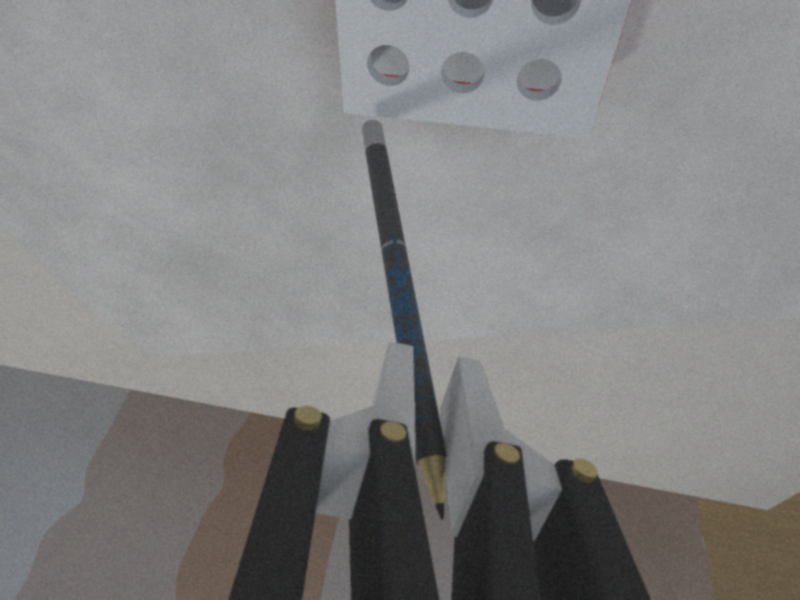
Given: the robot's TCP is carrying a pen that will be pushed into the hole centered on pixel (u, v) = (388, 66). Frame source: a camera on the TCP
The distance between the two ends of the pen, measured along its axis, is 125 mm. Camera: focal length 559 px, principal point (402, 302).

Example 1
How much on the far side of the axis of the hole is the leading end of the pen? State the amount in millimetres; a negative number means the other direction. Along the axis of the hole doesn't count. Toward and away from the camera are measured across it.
+19.2
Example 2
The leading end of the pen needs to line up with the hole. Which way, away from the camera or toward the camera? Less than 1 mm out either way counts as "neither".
Toward
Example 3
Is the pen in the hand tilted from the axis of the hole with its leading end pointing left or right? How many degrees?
18.6° left
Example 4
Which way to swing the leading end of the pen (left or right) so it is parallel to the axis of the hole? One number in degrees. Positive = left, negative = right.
-18.6
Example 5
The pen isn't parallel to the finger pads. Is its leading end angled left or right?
Left
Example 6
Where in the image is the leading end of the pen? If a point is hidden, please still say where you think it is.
(371, 126)
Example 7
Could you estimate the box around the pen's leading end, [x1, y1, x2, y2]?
[364, 120, 379, 132]
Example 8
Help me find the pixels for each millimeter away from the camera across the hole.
3.0
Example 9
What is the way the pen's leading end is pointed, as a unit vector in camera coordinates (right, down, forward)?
[-0.15, -0.82, 0.55]
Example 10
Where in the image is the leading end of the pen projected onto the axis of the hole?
(385, 74)
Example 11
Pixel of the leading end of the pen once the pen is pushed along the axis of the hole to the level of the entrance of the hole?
(374, 118)
